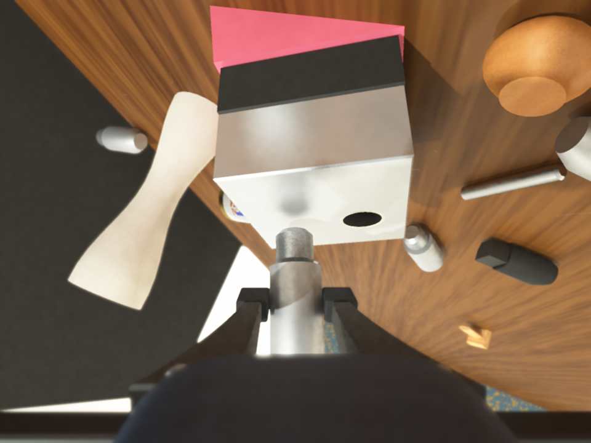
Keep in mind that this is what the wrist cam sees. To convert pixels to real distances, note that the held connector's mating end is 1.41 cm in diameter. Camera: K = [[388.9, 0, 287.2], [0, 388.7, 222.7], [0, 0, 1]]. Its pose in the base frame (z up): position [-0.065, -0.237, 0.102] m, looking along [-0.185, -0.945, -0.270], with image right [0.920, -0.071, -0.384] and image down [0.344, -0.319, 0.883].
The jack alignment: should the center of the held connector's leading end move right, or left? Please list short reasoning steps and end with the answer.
Leading end at [294, 231], jack at [362, 219]
Gap along the axis ≈ 4.1 mm
Pushed straight in, it lands at [294, 221]
Its miss has a component of 68.2 px left
Scale that way ≈ 2.63 px/mm
Offset = 68.2 / 2.63 = 25.9 mm
Final answer: Right

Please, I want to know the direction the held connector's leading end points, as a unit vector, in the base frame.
[-0.41, 0.00, -0.91]

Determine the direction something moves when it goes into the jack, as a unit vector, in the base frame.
[-0.39, -0.07, -0.92]

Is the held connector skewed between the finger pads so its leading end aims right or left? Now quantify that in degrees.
1° left
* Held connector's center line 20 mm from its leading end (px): [295, 283]
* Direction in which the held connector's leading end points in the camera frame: [-0.02, -0.95, 0.32]
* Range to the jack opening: 15.0 cm
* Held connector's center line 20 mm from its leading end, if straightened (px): [294, 282]
